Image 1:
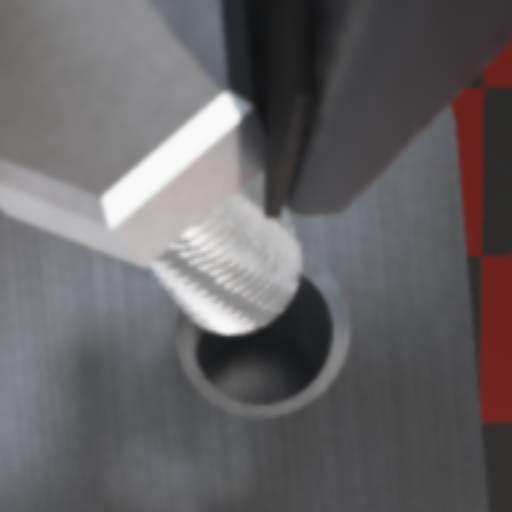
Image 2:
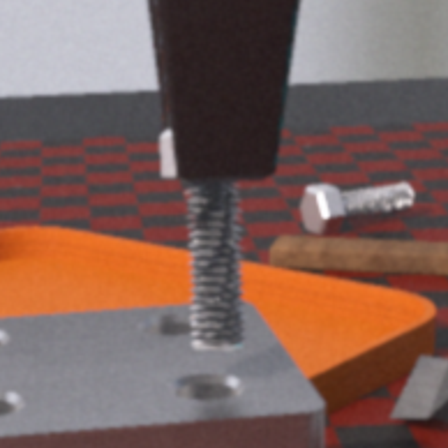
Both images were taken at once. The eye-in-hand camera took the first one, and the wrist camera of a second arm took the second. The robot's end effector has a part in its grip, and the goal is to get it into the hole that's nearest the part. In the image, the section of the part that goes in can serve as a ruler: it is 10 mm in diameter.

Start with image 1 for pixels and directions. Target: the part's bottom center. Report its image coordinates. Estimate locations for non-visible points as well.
(238, 270)
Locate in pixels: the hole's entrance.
(262, 330)
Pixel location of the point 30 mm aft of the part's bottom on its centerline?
(134, 111)
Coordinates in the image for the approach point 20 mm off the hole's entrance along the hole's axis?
(265, 246)
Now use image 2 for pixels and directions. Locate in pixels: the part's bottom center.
(219, 346)
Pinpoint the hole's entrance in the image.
(206, 386)
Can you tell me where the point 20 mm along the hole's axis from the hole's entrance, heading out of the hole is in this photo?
(204, 280)
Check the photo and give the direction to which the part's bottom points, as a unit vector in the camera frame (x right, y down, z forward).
[0.06, 0.98, 0.18]
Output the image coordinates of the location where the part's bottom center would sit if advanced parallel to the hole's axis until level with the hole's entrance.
(219, 382)
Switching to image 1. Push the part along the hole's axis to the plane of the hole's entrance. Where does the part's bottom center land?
(238, 297)
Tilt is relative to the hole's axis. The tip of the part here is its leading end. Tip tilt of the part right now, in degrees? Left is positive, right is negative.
-11°
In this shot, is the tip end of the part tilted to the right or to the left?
It's tilted to the right.
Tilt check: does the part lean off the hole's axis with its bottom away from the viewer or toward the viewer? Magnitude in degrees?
away, 1°
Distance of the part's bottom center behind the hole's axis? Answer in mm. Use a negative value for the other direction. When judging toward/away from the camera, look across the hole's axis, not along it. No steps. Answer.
+3
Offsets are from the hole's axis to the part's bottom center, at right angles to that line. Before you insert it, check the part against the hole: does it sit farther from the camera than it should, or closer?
Farther
